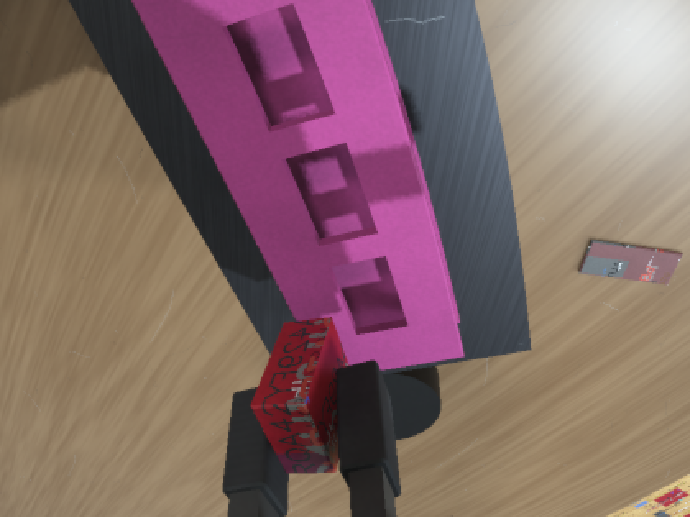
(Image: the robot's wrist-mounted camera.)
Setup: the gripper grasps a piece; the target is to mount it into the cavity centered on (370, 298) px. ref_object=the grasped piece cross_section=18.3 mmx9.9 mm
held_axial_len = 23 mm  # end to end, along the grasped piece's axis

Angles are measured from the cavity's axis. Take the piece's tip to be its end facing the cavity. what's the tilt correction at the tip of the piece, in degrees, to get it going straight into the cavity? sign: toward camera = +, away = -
+7°
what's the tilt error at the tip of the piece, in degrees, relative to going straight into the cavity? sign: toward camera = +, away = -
-7°
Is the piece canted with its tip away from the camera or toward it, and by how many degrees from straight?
Tip away from the camera, 7°
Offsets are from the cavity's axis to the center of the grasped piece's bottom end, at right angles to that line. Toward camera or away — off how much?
5.5 mm away from the camera.
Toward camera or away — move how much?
5.5 mm toward the camera.
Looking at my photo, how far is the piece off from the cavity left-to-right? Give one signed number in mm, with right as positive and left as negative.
-9.3 mm
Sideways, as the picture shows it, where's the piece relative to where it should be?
Too far left
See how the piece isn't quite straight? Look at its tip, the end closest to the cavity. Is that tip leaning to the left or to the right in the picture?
Right
